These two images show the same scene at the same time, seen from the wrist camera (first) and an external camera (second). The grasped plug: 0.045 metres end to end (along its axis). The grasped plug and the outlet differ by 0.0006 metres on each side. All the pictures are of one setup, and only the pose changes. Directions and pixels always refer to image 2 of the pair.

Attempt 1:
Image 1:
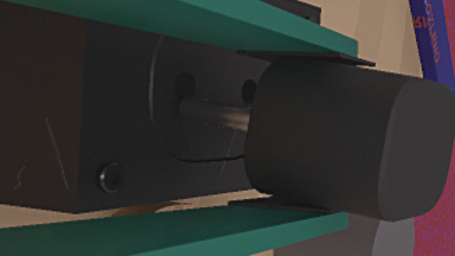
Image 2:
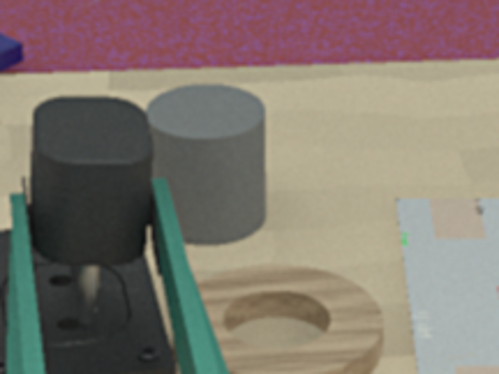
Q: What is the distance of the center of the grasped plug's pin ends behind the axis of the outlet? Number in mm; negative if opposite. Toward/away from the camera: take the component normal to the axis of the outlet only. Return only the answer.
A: 0.2
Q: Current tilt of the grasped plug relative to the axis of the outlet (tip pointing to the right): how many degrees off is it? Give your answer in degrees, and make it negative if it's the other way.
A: -5.3
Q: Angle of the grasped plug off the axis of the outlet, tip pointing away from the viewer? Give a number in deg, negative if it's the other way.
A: -0.4
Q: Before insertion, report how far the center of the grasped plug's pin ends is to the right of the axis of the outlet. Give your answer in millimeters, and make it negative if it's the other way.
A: 4.2
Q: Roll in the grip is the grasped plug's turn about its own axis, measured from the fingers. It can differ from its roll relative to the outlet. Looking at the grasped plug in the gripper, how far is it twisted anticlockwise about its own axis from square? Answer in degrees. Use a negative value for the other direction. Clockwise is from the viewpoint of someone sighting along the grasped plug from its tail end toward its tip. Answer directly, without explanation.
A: 0.0
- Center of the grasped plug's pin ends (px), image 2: (82, 299)

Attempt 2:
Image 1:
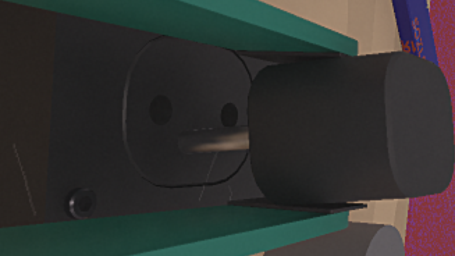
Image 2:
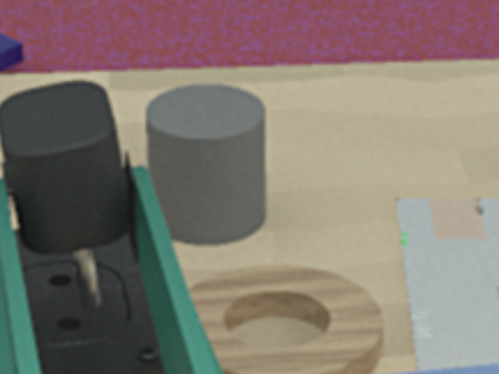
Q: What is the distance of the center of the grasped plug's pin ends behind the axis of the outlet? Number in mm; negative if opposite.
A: 3.4
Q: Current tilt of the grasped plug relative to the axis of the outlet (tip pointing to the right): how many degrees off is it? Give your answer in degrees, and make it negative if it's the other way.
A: 7.3
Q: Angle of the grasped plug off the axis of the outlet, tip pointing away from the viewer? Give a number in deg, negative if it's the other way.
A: 0.1
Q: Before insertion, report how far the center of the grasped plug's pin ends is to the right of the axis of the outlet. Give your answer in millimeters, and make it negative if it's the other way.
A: 5.5
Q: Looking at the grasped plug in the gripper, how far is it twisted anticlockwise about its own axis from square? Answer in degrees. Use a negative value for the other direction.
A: 0.0
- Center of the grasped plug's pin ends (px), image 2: (87, 283)

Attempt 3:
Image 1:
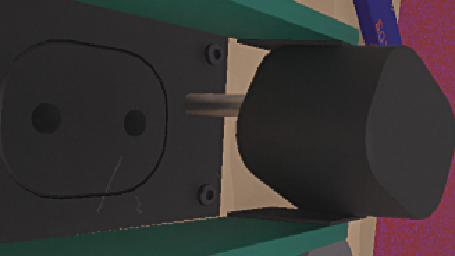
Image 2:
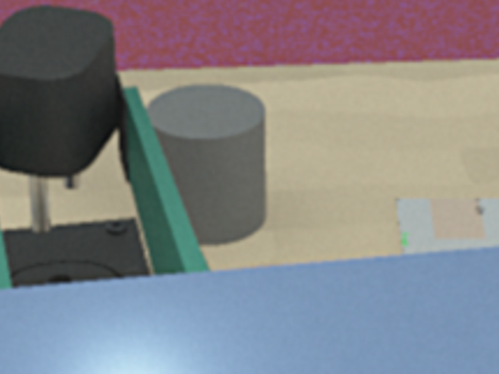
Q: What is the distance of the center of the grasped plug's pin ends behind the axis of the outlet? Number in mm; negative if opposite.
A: 13.8
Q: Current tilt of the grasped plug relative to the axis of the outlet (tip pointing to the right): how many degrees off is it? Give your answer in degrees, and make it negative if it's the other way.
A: 0.5
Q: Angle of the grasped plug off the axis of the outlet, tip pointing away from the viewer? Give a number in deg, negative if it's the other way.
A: 3.1
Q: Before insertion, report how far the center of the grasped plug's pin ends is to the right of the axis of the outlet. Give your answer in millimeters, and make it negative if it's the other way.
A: -0.6
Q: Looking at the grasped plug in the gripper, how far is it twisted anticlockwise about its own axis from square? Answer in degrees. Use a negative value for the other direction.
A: -28.0
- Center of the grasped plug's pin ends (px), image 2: (56, 207)

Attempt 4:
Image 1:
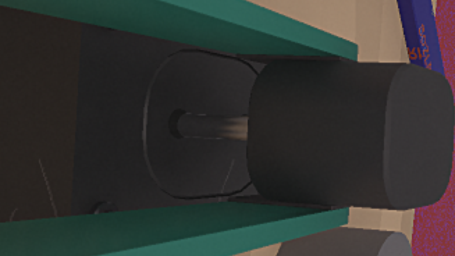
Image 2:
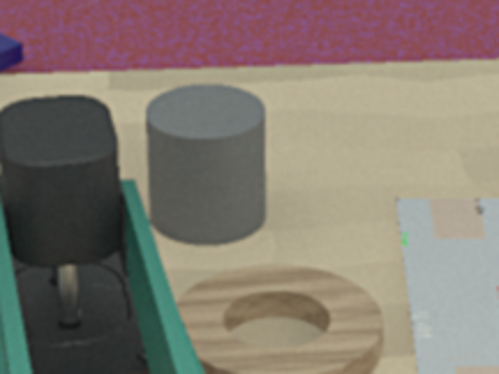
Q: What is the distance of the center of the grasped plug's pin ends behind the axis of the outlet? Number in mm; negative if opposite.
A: 0.3
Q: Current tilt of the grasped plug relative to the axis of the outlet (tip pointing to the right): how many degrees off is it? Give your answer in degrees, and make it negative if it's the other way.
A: 0.1
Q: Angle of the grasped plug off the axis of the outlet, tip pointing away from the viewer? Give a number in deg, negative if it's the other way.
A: 0.1
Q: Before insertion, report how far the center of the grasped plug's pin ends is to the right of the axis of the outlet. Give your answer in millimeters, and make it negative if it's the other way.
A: 0.2
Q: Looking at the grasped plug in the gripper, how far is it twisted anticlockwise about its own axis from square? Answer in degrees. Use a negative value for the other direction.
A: 0.0
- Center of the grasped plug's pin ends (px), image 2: (65, 298)
